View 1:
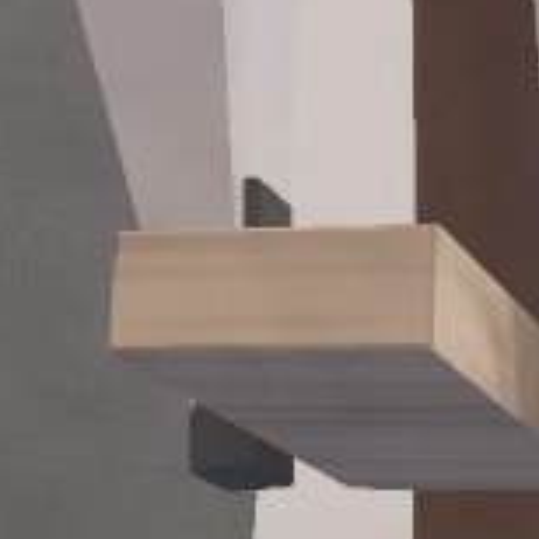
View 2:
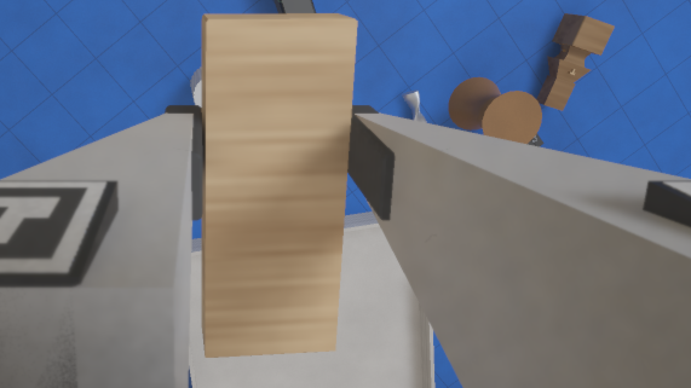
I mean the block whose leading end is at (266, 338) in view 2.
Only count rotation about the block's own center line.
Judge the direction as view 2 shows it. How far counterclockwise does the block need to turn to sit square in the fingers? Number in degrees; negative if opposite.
-4
